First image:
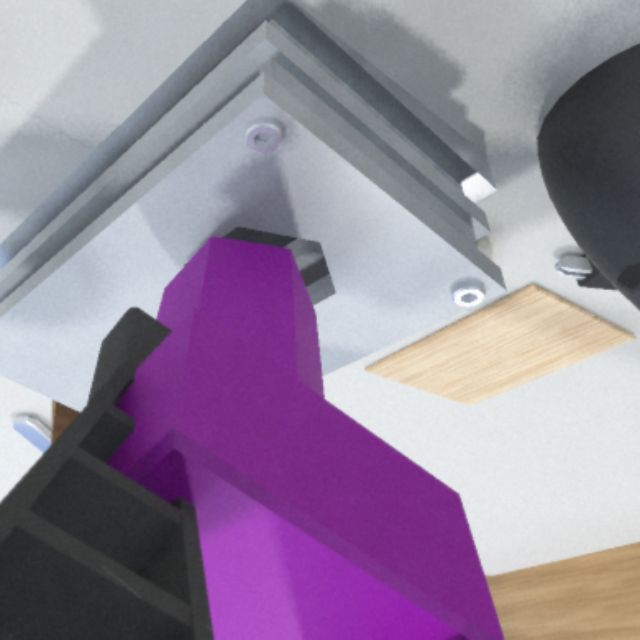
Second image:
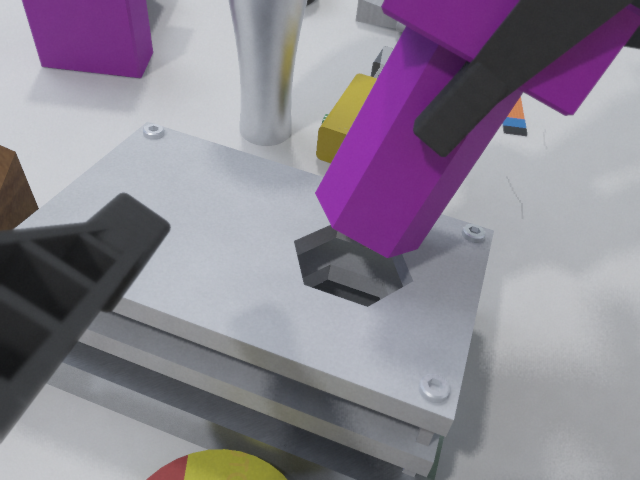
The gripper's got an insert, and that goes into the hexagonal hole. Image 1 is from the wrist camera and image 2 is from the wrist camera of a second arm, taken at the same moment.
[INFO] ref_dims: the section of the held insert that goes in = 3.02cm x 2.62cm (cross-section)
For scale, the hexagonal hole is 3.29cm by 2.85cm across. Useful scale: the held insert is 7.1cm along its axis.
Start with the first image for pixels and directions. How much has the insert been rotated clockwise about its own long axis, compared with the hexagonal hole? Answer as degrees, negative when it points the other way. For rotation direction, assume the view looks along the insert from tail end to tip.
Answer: -5
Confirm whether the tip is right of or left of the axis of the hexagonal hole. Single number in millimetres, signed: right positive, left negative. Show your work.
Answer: Tip at (239, 300), hexagonal hole at (260, 279)
Gap along the axis ≈ 9.2 mm
Pushed straight in, it lands at (241, 265)
Its miss has a component of 19.3 px left
Scale that way ≈ 4.83 px/mm
Offset = 19.3 / 4.83 = 4.0 mm
Answer: -4.0
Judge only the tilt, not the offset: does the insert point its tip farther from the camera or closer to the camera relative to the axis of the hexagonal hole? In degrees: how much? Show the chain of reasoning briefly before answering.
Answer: If it were straight, the insert would be seen about 52° from end-on
It's seen about 32° from end-on
Its tail end leans 52 - 32 = 20° closer to the camera, so its tip points farther from the camera
Answer: Farther, 20°
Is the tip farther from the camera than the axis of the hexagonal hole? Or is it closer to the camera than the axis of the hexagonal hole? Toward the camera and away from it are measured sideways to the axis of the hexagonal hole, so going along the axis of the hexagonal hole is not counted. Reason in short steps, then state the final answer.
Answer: The first image: tip at (239, 300), hexagonal hole at (260, 279)
The second image: tip at (366, 221), hexagonal hole at (352, 260)
Let g be the gap along the axis, d the offset away from the first image's camera, and s the offset to the right in the first image
s ≈ -4.0 mm
In the first image it looks 4.4 mm out along the axis: 0.77 g + 0.64 d + 0.01 s = 4.4
In the second image it looks 10.7 mm out along the axis: 0.76 g - 0.37 d - 0.54 s = 10.7
Solving: g = 9.2 mm, d = -4.2 mm
Answer: Closer
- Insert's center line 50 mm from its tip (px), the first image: (224, 498)
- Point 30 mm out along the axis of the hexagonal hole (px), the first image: (256, 406)
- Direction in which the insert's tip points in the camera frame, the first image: [0.11, -0.46, 0.88]
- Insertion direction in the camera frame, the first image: [0.09, -0.74, 0.67]
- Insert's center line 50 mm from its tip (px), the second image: (474, 43)
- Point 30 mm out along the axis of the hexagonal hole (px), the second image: (374, 164)
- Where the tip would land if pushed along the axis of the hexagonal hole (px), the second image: (360, 248)
